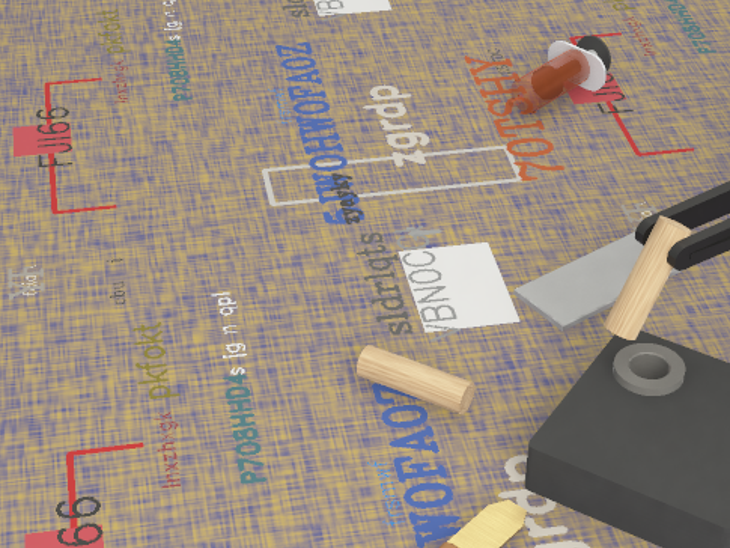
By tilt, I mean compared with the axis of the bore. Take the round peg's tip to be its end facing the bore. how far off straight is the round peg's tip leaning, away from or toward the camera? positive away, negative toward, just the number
-25°
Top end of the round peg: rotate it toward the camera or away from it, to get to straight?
Toward
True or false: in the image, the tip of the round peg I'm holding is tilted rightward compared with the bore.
False
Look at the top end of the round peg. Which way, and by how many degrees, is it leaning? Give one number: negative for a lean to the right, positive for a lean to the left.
-18°
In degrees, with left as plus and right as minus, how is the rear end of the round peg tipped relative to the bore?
-18°
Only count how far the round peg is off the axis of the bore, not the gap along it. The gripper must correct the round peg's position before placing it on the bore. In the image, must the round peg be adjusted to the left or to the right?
To the right
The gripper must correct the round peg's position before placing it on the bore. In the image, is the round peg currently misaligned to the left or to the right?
To the left
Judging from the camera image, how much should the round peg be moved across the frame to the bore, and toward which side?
14.2 mm toward the right
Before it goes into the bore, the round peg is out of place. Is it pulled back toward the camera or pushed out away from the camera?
Pushed out
